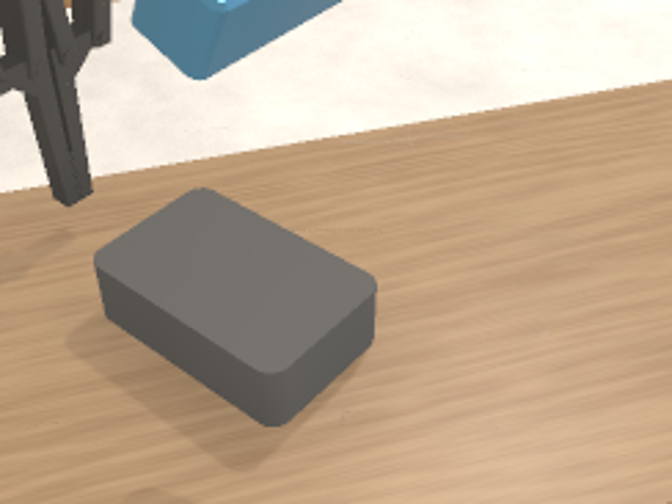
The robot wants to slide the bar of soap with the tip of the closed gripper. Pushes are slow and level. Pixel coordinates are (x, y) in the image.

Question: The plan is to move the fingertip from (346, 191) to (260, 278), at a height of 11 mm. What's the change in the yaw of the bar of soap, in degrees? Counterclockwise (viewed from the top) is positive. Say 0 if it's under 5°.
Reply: 0
